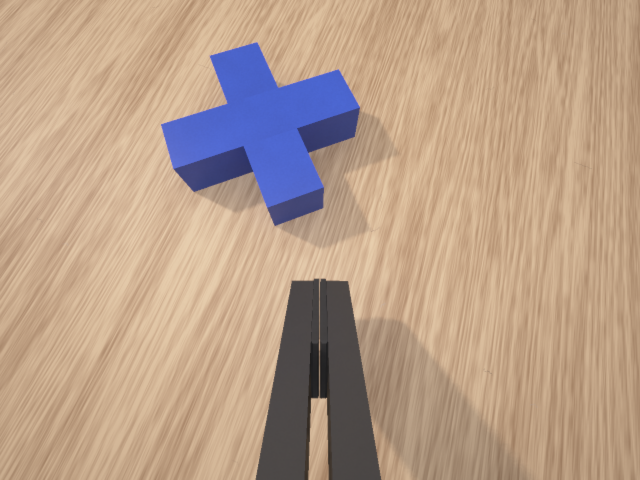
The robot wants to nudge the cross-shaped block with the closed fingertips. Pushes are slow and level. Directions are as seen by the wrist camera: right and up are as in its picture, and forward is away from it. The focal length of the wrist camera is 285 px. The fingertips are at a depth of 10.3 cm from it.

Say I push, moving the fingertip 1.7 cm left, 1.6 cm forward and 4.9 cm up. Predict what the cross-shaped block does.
It slides along with almost no turn.

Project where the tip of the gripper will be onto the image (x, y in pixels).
(280, 176)

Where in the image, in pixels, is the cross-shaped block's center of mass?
(265, 131)

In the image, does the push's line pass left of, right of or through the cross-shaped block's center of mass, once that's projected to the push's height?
Through it
